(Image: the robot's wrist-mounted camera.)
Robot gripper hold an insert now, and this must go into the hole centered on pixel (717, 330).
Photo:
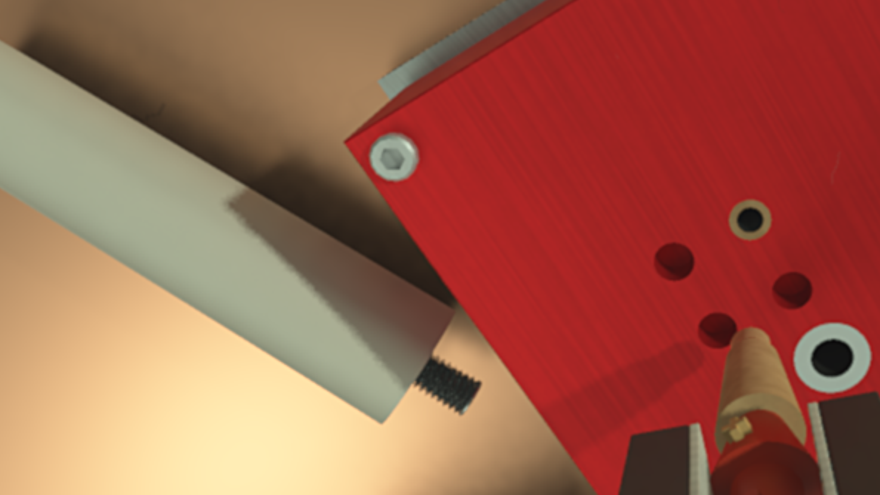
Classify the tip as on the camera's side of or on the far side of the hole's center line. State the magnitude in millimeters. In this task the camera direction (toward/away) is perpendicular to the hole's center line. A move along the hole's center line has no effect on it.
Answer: 1 mm to the camera's side
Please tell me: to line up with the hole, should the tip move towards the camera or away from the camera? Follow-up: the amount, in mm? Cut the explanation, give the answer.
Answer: 1 mm away
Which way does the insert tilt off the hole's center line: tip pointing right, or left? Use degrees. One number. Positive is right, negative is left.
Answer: 0
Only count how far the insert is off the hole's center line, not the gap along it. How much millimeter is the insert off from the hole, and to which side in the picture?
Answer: 5 mm to the right
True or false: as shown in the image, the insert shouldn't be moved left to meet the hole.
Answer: False
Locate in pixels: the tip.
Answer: [750, 345]
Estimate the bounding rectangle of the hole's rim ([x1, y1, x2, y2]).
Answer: [697, 312, 737, 348]
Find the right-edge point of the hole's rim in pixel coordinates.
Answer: [737, 329]
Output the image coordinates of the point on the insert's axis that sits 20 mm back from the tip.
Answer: [757, 408]
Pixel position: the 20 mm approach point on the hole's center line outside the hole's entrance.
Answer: [720, 388]
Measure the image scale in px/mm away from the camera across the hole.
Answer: 5.9
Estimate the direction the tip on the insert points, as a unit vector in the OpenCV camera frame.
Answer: [0.00, -0.39, 0.92]
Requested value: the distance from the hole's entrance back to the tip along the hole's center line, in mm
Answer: 9
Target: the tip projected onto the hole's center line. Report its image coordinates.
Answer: [718, 354]
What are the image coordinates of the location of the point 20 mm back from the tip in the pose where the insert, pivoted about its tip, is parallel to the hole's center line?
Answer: [757, 408]
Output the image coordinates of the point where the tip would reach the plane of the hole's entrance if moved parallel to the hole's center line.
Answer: [747, 321]
